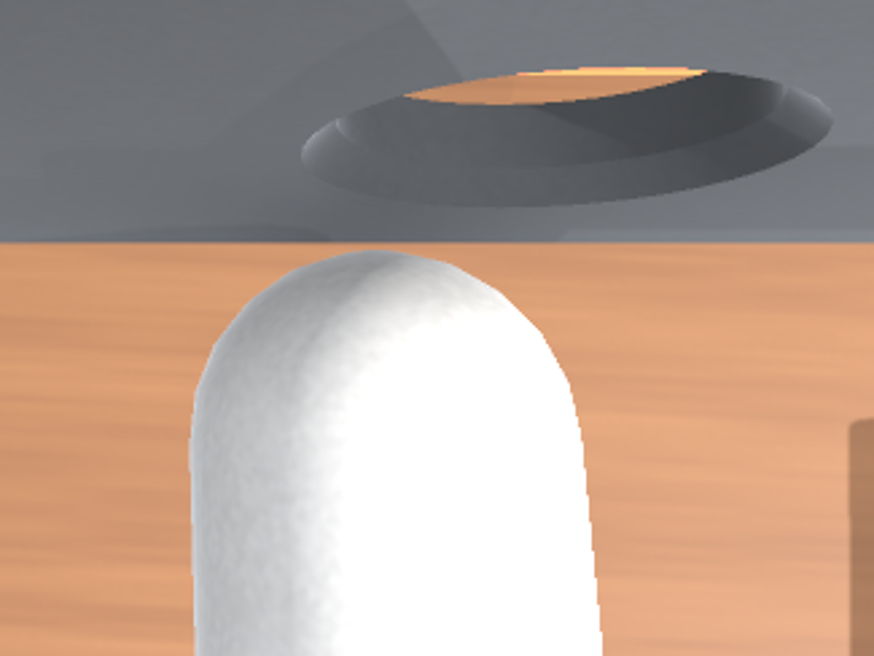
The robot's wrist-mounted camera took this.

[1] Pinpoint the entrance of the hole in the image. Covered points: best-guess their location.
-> (558, 147)
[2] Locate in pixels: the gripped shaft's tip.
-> (370, 258)
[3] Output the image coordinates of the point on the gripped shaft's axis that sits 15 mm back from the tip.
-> (385, 500)
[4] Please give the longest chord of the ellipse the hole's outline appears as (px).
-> 455
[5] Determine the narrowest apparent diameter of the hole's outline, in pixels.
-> 115
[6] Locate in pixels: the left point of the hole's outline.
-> (338, 159)
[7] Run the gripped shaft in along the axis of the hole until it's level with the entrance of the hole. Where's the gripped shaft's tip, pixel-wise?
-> (368, 223)
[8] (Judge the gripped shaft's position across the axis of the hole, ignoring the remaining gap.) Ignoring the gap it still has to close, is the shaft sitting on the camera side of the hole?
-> No
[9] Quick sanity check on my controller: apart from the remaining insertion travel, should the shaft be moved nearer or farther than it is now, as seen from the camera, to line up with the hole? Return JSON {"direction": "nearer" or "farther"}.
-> {"direction": "nearer"}
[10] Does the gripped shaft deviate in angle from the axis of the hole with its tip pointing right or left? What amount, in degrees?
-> 0°
